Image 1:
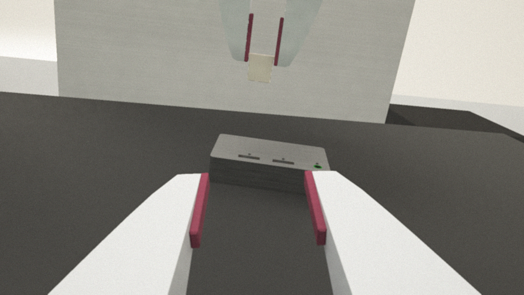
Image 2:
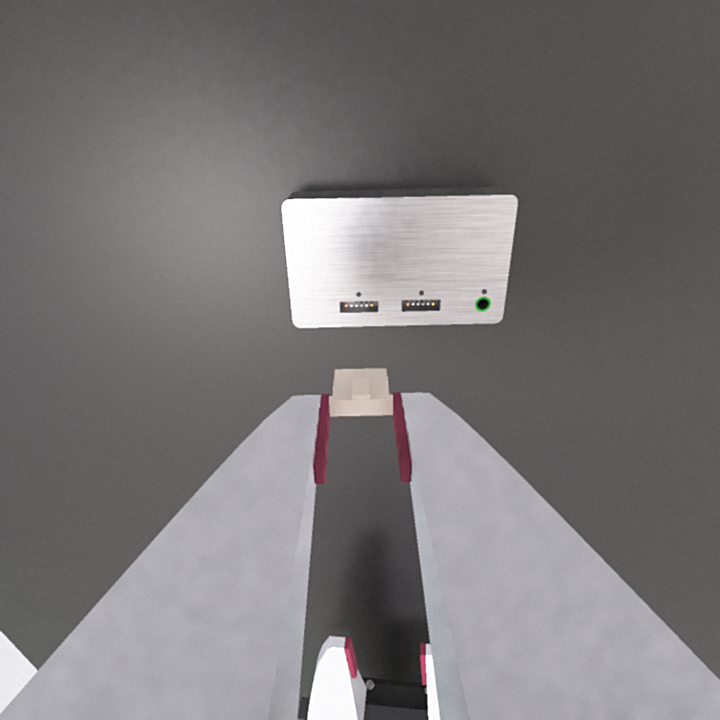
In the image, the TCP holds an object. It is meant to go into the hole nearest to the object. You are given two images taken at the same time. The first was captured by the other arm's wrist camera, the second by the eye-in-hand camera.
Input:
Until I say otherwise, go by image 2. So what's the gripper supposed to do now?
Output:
It's lined up and straight, so push it straight in.

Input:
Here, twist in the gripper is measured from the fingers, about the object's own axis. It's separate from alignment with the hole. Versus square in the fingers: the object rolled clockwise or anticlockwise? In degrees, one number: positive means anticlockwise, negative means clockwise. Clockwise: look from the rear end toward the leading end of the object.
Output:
0
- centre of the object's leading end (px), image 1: (258, 81)
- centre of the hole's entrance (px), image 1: (248, 157)
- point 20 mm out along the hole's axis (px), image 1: (252, 130)
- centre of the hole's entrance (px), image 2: (359, 307)
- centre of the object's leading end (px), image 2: (360, 375)
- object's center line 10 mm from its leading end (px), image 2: (360, 393)
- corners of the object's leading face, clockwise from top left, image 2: (334, 368), (386, 367), (386, 381), (335, 382)
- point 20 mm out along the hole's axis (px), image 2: (359, 327)
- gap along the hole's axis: 54.0 mm
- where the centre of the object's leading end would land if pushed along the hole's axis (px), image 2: (359, 307)
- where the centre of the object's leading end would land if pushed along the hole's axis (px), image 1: (248, 157)

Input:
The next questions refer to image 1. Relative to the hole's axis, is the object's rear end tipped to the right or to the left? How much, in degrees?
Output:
0°
